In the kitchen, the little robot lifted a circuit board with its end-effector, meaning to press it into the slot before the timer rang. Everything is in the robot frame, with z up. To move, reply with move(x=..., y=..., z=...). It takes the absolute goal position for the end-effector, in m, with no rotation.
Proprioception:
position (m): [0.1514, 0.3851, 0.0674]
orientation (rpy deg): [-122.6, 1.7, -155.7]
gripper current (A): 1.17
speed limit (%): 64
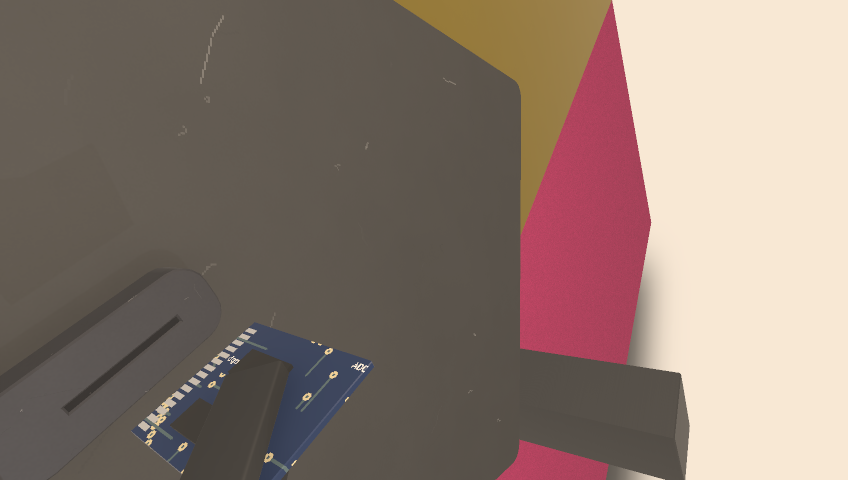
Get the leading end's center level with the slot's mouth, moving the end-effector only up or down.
move(x=0.1514, y=0.3851, z=0.0320)
